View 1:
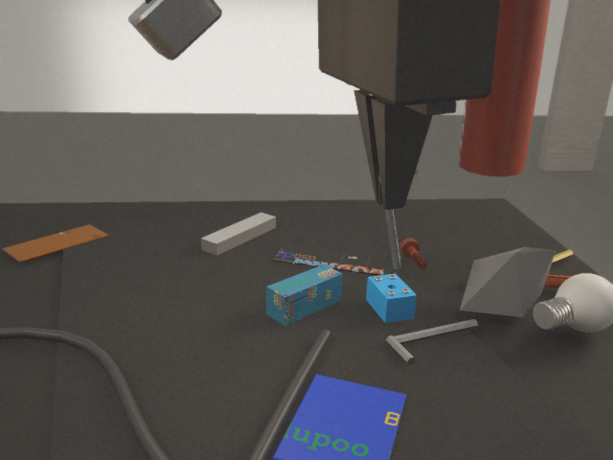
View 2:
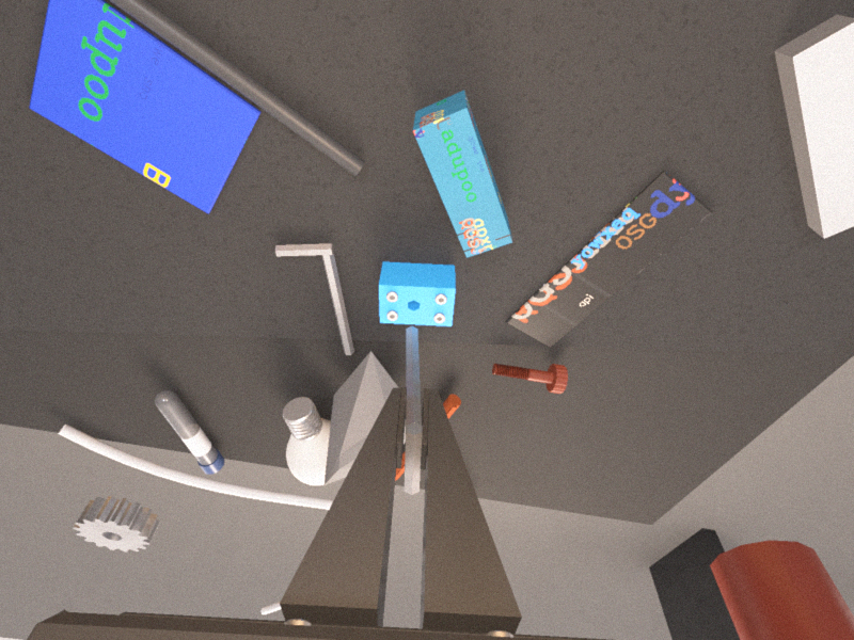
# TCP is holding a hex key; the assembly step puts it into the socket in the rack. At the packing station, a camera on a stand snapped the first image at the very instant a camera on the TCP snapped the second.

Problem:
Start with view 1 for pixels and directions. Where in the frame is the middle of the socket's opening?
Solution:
x=391, y=286
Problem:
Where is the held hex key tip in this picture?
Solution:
x=397, y=267
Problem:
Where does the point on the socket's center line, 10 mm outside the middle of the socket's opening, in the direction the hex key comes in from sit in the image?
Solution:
x=393, y=272
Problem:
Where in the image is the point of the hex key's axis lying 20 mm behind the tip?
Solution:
x=393, y=239
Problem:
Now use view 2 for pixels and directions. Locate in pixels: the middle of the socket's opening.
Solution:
x=413, y=305
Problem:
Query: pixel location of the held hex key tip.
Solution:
x=411, y=331
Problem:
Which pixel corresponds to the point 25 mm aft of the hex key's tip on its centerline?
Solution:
x=412, y=366
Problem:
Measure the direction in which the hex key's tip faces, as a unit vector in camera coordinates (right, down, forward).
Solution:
[-0.03, -0.48, 0.88]
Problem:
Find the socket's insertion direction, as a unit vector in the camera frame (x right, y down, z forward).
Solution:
[0.04, -0.65, 0.76]
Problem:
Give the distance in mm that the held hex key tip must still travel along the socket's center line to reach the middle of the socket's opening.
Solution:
13.3 mm
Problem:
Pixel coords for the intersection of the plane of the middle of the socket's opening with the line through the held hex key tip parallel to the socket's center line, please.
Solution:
x=413, y=310
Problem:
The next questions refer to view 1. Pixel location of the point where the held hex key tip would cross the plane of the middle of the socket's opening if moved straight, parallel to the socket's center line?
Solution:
x=395, y=286
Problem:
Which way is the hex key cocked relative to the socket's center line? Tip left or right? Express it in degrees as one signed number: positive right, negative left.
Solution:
12.2
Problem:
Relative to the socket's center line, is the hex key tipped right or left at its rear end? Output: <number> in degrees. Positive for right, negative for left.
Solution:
-12.2
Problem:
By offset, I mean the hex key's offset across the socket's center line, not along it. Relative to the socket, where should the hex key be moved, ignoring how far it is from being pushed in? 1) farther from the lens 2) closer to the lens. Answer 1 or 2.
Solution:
2
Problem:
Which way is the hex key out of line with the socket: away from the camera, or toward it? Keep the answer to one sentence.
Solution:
It is out of line away from the camera.
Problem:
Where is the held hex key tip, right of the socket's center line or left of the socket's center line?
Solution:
right
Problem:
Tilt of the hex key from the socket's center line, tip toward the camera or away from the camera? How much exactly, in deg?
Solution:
2.7° away
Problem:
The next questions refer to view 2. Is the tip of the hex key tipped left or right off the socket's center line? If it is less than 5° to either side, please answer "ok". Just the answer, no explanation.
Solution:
ok
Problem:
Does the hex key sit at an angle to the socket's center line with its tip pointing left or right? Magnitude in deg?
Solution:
2.8° left
